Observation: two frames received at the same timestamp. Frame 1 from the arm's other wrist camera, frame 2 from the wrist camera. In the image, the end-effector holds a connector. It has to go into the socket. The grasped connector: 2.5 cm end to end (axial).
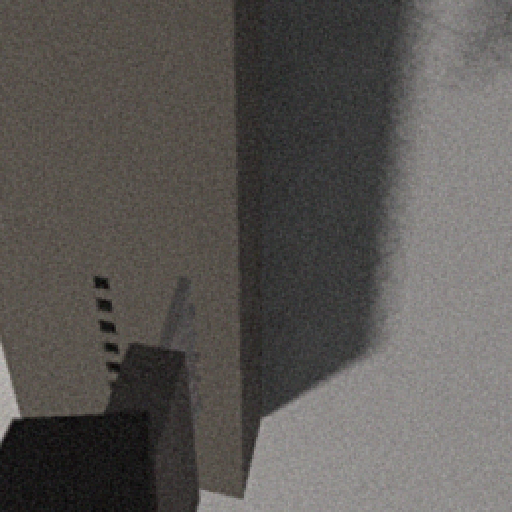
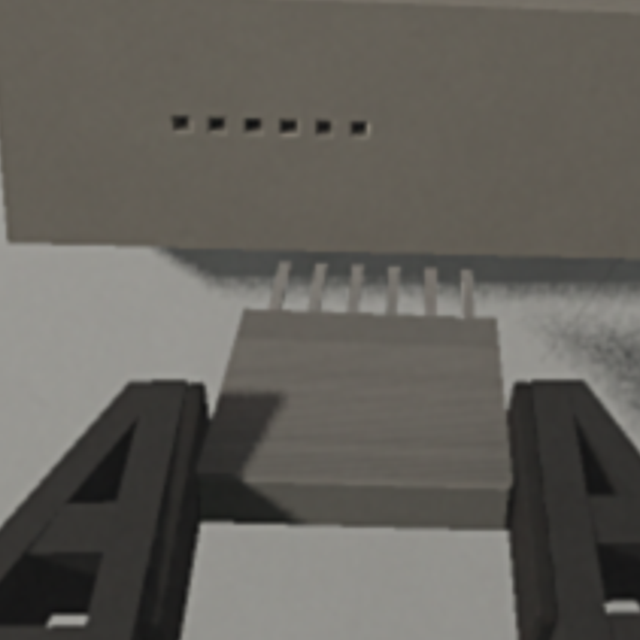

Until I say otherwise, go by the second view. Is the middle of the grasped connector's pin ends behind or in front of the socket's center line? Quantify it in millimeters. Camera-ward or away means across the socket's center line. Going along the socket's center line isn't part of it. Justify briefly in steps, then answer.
The second view: leading end at [376, 270], socket at [271, 127]
The first view: leading end at [192, 343], socket at [110, 337]
Let g be the gap along the axis, d the offset away from the second view's camera, and s the offset to the right in the second view
s ≈ 12.3 mm
In the second view it looks 10.5 mm out along the axis: 0.5 g + 0.86 d - 0.11 s = 10.5
In the first view it looks -2.3 mm out along the axis: 0.84 g - 0.12 d - 0.54 s = -2.3
Solving: g = 6.6 mm, d = 10.0 mm
So: behind, 10.0 mm
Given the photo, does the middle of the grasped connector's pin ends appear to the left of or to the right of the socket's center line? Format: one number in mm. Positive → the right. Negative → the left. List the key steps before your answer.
Leading end at [376, 270], socket at [271, 127]
Gap along the axis ≈ 6.6 mm
Pushed straight in, it lands at [378, 229]
Its miss has a component of 121.4 px to the right
Scale that way ≈ 9.88 px/mm
Offset = 121.4 / 9.88 = 12.3 mm
So: 12.3
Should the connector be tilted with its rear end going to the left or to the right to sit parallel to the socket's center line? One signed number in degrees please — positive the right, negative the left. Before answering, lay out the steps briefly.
Leading end at [376, 270]
20 mm back along its center line: [359, 448]
If it were straight, that would be at [367, 445]
The difference has a component of 7.1 px to the left
At about 13.3 px/mm, that's 7.1 / 13.3 = 0.5 mm
Its rear end leans asin(0.5 / 20) = 1° that way, so its leading end points to the right
So: 1
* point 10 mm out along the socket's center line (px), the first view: [76, 420]
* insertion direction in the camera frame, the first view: [0.26, -0.57, 0.78]
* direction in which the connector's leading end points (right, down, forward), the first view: [0.24, -0.59, 0.77]
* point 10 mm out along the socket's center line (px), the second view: [254, 183]
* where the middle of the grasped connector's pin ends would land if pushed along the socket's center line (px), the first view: [210, 287]
